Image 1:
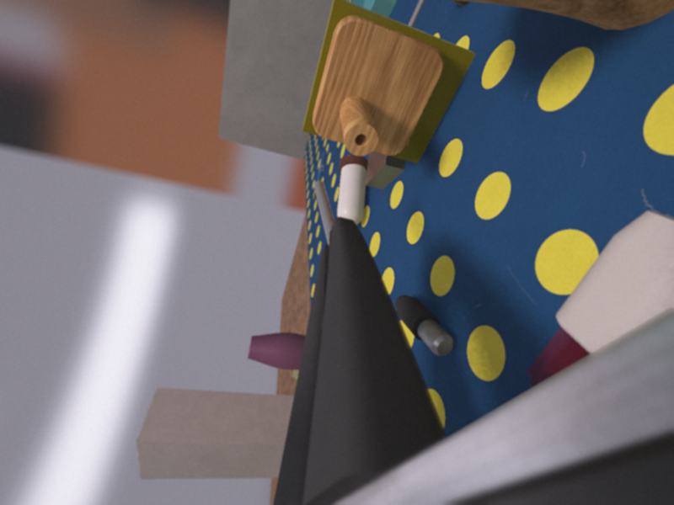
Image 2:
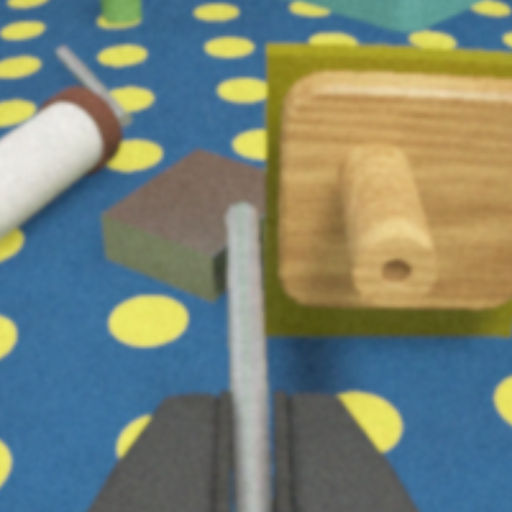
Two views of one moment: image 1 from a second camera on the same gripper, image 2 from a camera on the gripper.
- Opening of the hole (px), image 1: [361, 140]
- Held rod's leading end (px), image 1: [318, 185]
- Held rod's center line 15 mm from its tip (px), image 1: [324, 206]
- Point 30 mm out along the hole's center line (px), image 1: [372, 183]
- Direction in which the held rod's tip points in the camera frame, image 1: [-0.20, -0.69, 0.69]
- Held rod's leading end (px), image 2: [242, 215]
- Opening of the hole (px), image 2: [396, 272]
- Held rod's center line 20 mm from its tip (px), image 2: [246, 318]
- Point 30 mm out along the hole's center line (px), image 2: [425, 415]
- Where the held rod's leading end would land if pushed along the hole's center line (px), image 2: [242, 213]
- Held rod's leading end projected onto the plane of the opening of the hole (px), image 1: [318, 184]
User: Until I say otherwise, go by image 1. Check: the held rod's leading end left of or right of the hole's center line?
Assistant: Left
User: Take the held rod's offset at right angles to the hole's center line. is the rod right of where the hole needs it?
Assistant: no
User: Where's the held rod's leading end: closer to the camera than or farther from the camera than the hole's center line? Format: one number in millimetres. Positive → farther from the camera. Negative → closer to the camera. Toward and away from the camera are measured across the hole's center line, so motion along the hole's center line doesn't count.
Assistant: +17
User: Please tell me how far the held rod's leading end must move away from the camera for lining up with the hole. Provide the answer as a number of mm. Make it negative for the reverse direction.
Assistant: -17
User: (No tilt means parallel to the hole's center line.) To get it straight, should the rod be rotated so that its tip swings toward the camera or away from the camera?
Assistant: Away from the camera
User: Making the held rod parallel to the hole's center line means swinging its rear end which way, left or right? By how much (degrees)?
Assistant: 7° left
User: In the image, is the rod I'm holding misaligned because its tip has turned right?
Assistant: No
